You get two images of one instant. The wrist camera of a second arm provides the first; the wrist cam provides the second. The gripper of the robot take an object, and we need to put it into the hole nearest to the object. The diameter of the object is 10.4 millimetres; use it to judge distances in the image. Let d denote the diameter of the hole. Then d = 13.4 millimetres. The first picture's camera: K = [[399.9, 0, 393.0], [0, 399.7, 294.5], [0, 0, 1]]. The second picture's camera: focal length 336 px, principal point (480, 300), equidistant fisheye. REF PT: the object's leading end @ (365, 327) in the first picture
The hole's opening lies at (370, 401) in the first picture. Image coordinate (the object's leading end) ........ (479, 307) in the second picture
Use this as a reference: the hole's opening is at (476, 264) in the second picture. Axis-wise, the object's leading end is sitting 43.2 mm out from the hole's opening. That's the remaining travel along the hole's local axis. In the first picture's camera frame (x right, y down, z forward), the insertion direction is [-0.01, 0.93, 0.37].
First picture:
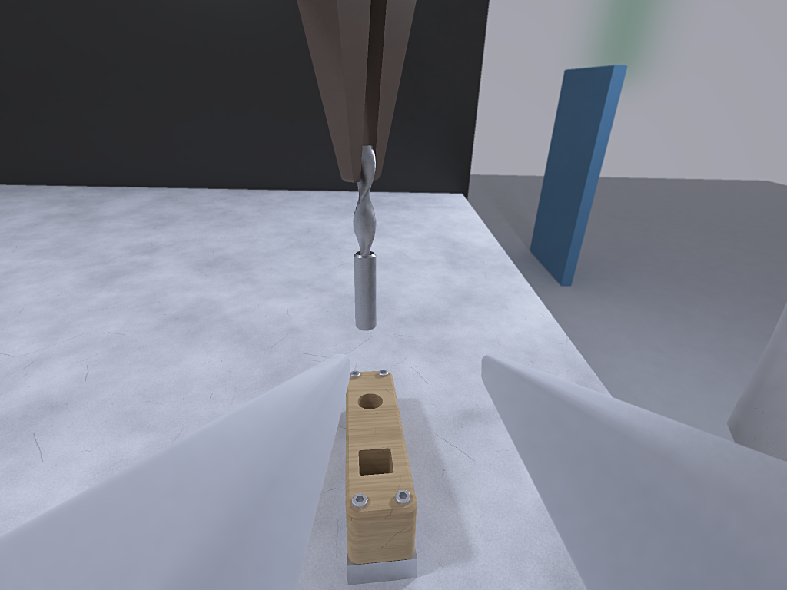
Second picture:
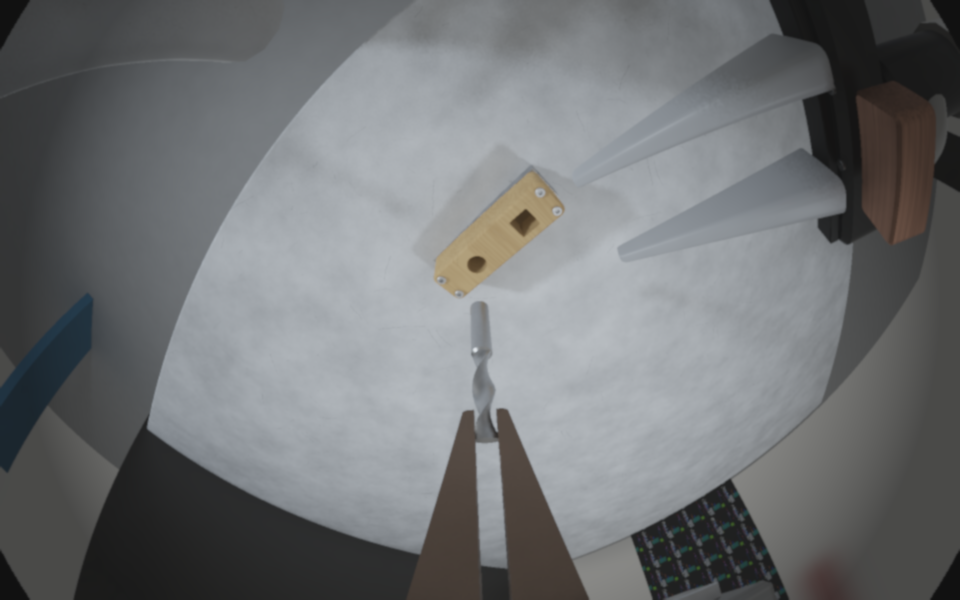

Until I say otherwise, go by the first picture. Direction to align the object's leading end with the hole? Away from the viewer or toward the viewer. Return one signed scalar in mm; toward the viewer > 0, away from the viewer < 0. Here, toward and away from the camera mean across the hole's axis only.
1.5
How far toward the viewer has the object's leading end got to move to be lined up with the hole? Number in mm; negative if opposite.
1.5
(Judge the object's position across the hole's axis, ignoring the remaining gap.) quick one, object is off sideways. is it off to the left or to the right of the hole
to the left
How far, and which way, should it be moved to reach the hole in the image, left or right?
1.7 mm right
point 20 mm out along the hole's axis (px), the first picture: (369, 368)
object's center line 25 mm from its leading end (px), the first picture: (365, 279)
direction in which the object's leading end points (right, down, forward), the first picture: [-0.01, 0.93, 0.37]
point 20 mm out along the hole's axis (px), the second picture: (477, 281)
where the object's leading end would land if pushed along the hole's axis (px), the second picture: (477, 267)
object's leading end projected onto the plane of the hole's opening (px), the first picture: (366, 399)
